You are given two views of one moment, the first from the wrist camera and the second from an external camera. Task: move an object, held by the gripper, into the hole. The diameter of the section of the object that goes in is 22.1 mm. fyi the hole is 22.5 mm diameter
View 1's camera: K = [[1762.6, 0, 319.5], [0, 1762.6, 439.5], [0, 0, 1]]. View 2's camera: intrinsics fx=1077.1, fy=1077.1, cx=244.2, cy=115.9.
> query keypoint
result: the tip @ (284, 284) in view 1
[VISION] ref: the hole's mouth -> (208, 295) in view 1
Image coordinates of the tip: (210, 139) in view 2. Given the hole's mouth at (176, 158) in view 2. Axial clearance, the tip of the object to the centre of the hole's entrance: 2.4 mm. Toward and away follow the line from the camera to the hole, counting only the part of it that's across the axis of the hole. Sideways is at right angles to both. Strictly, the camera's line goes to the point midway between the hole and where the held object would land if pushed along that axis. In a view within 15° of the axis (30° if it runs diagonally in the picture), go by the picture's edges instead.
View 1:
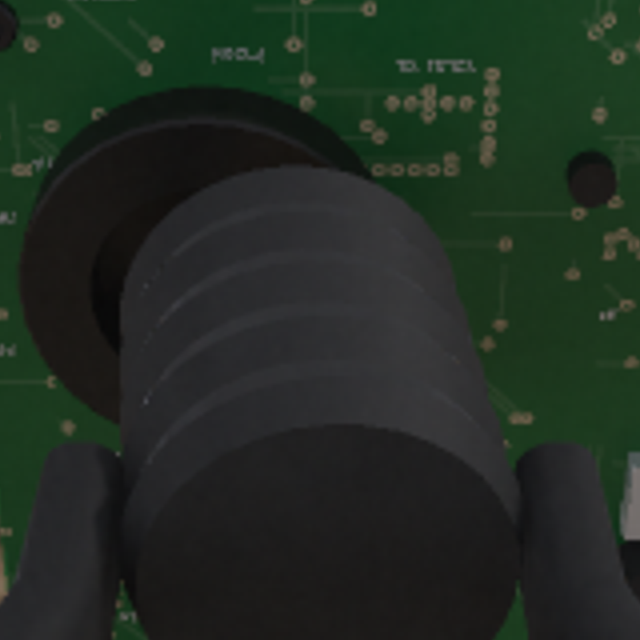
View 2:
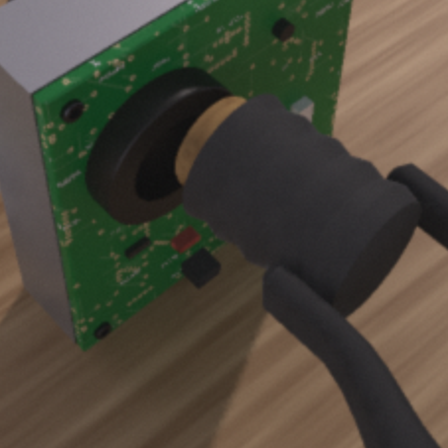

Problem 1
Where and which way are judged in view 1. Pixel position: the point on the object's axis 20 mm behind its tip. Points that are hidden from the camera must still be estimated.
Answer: (302, 402)
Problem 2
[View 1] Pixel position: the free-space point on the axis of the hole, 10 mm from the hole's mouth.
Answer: (202, 350)
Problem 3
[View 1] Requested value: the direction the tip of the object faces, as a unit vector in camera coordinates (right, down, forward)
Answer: [-0.09, -0.57, 0.82]
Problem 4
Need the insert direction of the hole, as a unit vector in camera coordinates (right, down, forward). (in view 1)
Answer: [0.00, -0.57, 0.82]
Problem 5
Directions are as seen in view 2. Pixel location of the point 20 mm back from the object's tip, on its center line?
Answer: (282, 192)
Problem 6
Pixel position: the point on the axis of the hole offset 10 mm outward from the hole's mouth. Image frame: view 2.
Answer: (208, 187)
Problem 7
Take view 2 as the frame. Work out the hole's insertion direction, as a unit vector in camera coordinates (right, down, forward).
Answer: [-0.68, -0.58, 0.45]
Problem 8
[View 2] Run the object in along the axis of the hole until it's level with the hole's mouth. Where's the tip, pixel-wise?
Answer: (202, 132)
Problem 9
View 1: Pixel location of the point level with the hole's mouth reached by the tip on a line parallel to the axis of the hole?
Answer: (284, 271)
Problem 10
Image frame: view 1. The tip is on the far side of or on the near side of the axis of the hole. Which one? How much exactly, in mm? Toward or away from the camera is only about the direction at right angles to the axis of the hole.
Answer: 3.2 mm to the near side
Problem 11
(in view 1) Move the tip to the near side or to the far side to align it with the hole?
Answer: Far side
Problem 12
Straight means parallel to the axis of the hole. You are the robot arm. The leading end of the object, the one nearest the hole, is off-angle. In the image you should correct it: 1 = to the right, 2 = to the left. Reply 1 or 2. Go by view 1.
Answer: 1
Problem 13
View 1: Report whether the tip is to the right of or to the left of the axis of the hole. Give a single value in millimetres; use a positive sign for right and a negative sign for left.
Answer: +7.1
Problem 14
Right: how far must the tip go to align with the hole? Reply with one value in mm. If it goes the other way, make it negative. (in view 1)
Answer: -7.1
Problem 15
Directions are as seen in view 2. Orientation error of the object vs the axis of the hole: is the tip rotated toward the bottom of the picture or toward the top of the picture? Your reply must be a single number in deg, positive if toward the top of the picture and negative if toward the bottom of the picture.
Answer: -5
